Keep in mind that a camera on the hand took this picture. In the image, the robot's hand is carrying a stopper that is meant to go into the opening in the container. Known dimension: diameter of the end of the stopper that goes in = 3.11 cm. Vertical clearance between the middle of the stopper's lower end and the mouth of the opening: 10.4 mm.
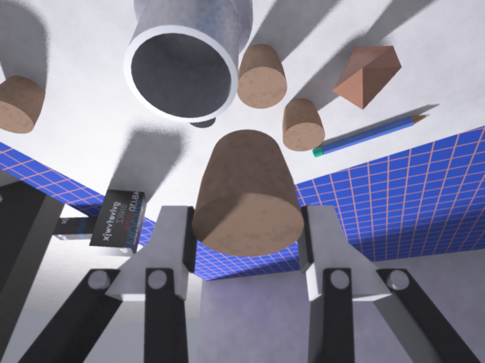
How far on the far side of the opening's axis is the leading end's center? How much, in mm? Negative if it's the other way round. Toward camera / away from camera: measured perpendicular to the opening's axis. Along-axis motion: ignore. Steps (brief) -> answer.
Leading end at x=246, y=157, opening at x=182, y=81
Gap along the axis ≈ 10.4 mm
Pushed straight in, it lands at x=246, y=136
Its miss has a component of 48.3 px away from the camera
Scale that way ≈ 2.13 px/mm
Offset = 48.3 / 2.13 = 22.7 mm
Answer: 22.7

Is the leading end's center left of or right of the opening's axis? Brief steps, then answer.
Leading end at x=246, y=157, opening at x=182, y=81
Gap along the axis ≈ 10.4 mm
Pushed straight in, it lands at x=246, y=136
Its miss has a component of 67.3 px right
Scale that way ≈ 2.82 px/mm
Offset = 67.3 / 2.82 = 23.9 mm
Answer: Right

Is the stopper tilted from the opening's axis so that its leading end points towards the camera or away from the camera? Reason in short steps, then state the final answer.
If it were straight, the stopper would be seen about 51° from end-on
It's seen about 42° from end-on
Its rear end leans 51 - 42 = 9° towards the camera, so its leading end points away from the camera
Answer: Away

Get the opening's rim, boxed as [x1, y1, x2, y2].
[130, 32, 231, 118]

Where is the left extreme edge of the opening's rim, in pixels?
x=131, y=76

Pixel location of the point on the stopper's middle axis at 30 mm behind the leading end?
x=247, y=224

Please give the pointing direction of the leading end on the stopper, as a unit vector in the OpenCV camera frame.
[0.00, -0.72, 0.69]

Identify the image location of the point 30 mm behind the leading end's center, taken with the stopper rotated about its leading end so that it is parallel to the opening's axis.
x=247, y=231
